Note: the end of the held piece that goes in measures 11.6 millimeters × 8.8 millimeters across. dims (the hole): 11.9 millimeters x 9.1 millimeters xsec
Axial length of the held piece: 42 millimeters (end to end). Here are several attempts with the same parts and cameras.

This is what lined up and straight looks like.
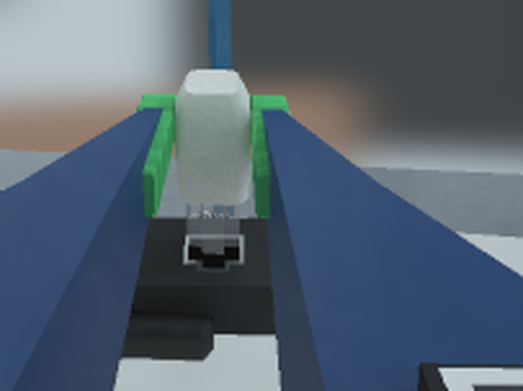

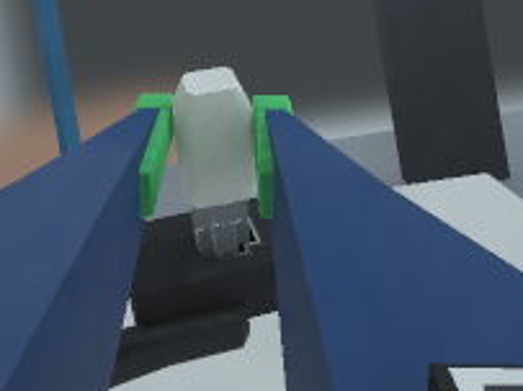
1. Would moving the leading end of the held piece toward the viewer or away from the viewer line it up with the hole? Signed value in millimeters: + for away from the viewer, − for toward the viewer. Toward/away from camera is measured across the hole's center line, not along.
1
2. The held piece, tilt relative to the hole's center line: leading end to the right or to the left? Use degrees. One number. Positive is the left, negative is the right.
-2

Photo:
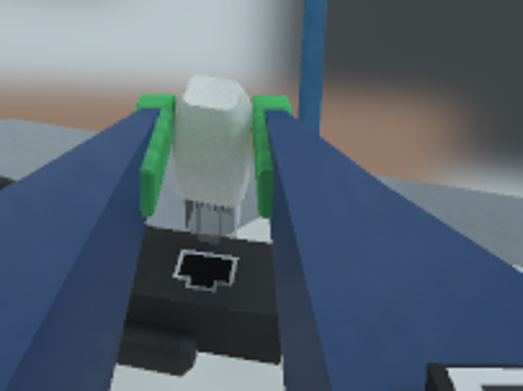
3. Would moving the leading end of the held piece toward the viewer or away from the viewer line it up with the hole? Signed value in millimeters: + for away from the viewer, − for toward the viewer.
-6
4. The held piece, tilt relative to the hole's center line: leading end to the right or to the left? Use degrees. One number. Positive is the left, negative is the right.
0
